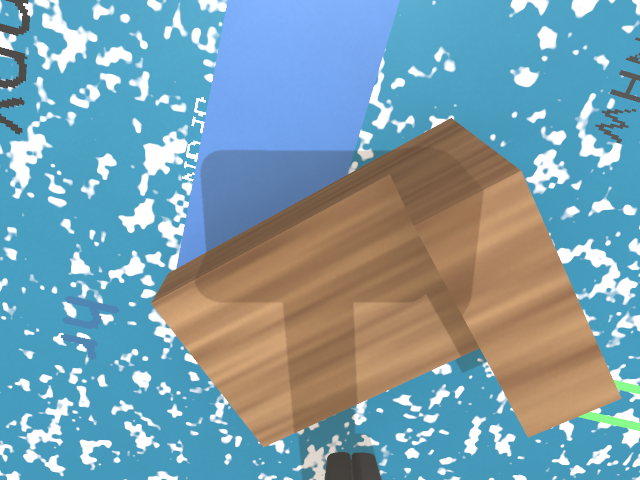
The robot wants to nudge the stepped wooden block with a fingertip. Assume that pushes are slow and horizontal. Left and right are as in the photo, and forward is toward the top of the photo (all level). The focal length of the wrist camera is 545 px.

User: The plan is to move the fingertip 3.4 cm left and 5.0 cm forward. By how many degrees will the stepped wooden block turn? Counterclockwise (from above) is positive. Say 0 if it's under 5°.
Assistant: -47

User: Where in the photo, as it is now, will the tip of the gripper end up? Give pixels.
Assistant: (202, 291)

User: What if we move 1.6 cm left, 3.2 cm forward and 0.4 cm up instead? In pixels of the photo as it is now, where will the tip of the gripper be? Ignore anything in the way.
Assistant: (285, 370)
